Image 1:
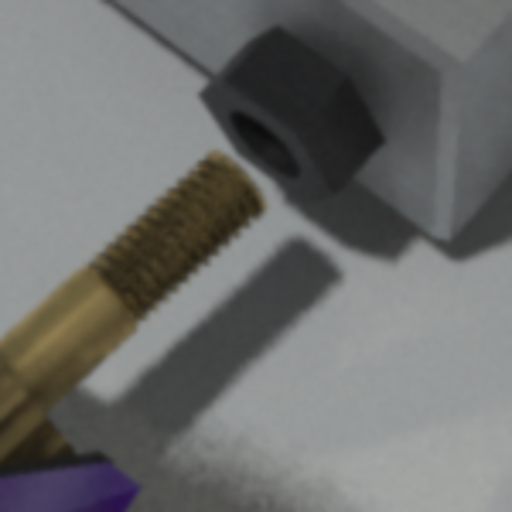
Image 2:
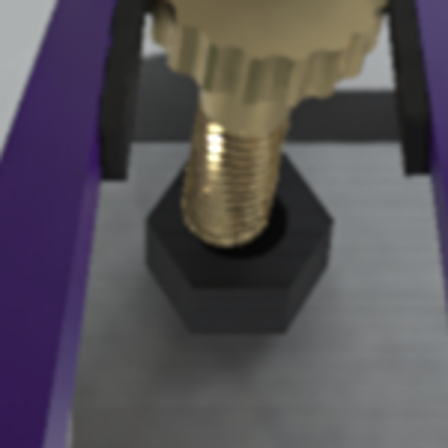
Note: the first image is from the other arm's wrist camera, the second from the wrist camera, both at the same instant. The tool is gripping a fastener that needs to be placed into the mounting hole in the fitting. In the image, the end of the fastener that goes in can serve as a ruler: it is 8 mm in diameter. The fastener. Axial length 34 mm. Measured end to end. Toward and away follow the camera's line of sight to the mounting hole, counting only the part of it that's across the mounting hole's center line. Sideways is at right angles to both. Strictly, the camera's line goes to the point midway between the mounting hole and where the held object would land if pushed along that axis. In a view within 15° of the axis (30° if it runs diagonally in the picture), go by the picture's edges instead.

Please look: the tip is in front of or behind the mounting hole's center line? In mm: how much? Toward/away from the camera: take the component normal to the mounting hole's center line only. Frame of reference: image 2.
in front, 2 mm
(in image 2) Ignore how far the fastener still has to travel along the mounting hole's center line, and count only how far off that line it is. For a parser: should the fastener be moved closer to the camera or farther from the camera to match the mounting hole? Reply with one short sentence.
It should be moved farther from the camera.
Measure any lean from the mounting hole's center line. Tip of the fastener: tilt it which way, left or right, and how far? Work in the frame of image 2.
4° to the right
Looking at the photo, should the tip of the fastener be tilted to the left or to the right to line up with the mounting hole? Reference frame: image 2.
To the right.
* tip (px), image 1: [240, 180]
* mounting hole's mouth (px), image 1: [264, 144]
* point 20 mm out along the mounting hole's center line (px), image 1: [122, 293]
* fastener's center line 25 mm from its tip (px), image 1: [38, 362]
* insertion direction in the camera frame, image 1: [0.62, -0.71, 0.32]
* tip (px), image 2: [224, 209]
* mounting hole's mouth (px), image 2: [240, 218]
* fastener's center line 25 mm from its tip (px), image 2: [257, 36]
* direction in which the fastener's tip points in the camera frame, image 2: [-0.14, 0.67, 0.73]
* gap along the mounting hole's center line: 5 mm
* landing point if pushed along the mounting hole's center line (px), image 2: [223, 240]
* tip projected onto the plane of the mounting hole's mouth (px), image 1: [275, 142]
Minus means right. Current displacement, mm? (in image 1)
-1 mm
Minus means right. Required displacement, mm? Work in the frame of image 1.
1 mm
